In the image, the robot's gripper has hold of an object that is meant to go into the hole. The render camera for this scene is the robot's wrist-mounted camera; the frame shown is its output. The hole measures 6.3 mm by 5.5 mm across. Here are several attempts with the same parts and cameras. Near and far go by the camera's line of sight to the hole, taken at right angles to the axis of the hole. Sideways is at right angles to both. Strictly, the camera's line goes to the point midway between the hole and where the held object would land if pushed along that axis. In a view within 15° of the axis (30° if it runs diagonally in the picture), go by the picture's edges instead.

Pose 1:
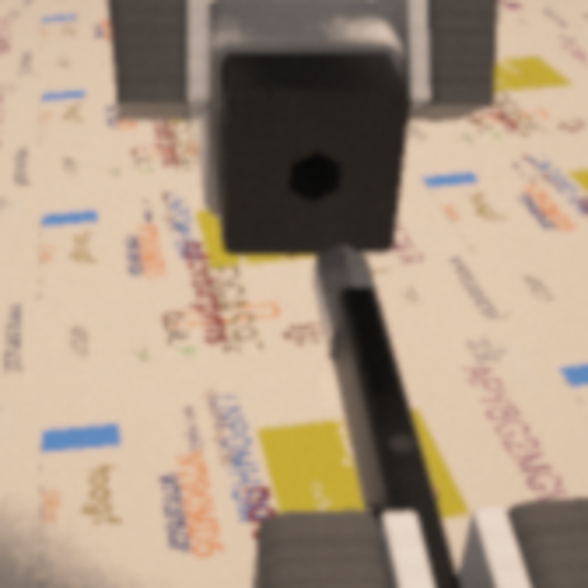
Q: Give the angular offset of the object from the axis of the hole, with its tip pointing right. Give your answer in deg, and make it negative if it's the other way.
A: 0.0
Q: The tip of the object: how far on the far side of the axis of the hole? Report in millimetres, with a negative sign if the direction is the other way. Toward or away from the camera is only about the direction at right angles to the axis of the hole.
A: 0.0
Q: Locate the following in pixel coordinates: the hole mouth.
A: (315, 177)
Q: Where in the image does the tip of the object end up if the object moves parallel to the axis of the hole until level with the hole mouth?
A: (315, 177)
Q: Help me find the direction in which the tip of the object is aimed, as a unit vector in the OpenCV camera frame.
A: [-0.01, -0.46, 0.89]
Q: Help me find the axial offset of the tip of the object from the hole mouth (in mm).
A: 17.7 mm

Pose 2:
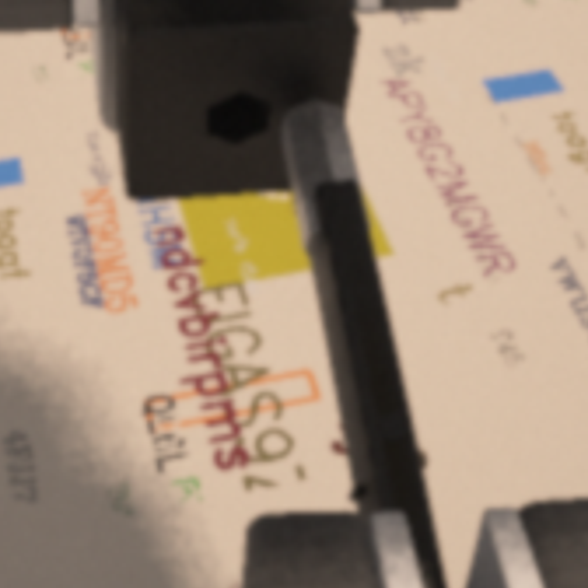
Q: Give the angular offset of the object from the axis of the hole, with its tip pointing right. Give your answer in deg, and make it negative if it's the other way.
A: +2.4
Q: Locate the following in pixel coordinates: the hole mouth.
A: (238, 118)
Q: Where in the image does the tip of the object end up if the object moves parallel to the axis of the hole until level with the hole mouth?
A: (306, 104)
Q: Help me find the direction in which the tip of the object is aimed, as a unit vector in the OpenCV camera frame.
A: [-0.10, -0.79, 0.60]
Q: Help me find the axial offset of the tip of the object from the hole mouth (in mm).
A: 1.9 mm

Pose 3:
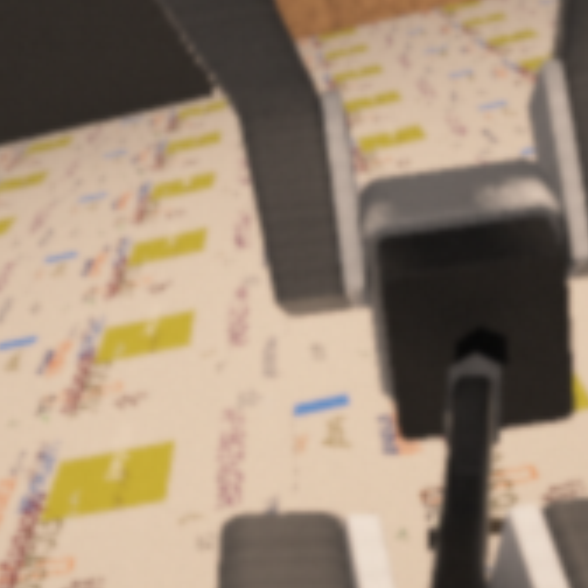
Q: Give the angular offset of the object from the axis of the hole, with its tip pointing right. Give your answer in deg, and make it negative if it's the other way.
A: +5.4
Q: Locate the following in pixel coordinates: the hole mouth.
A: (481, 352)
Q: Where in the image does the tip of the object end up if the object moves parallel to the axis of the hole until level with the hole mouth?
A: (470, 353)
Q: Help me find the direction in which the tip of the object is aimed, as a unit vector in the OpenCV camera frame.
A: [0.27, -0.18, 0.95]
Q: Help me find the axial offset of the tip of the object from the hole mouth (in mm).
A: 5.5 mm

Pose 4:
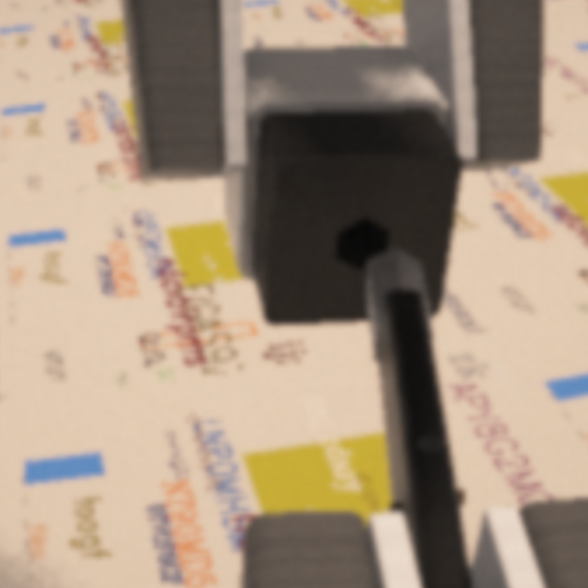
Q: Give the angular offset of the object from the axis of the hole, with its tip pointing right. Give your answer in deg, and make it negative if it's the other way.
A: +7.5
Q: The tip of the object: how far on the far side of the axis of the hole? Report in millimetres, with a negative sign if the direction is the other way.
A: -1.4
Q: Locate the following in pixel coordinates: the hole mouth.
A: (362, 244)
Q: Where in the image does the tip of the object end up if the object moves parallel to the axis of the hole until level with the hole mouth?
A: (373, 227)
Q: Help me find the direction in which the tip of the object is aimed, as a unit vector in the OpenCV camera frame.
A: [0.09, -0.45, 0.89]
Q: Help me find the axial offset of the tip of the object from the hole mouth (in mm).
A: 8.3 mm

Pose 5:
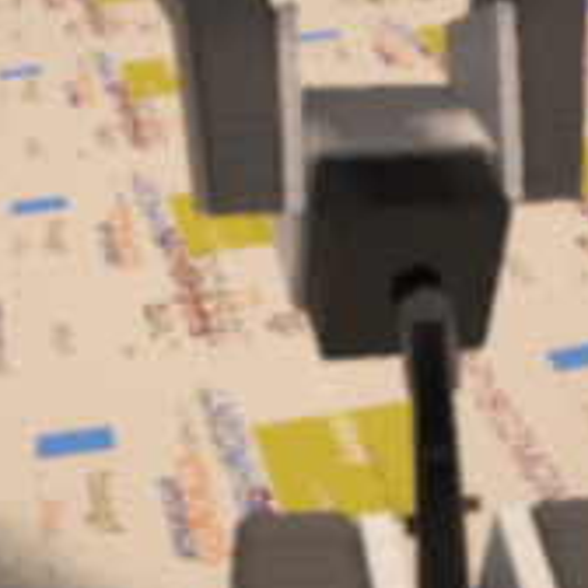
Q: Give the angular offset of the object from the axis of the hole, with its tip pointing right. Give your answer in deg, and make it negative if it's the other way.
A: +8.6
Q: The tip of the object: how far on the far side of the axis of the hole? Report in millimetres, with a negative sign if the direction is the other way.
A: -4.9
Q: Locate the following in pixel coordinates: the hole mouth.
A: (415, 285)
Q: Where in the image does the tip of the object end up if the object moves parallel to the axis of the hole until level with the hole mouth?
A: (401, 252)
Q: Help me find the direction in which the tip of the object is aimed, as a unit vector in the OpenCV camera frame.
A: [0.16, -0.35, 0.92]
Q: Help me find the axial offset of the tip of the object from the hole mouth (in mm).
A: 10.2 mm

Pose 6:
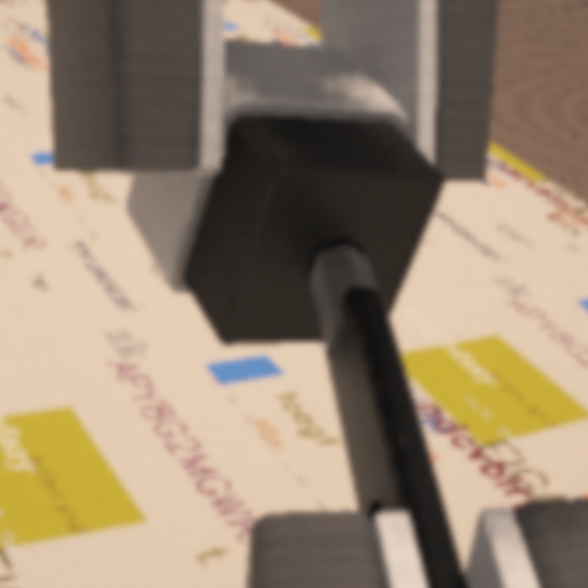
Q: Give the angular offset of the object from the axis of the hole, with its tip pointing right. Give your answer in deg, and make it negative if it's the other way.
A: +12.5
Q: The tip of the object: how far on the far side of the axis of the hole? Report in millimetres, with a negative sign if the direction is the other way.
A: 0.0
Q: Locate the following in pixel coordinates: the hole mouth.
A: (334, 262)
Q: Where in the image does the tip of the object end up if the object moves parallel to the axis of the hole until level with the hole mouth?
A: (334, 262)
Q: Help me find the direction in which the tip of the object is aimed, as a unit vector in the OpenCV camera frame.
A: [-0.01, -0.46, 0.89]
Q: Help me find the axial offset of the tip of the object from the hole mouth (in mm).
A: 1.0 mm
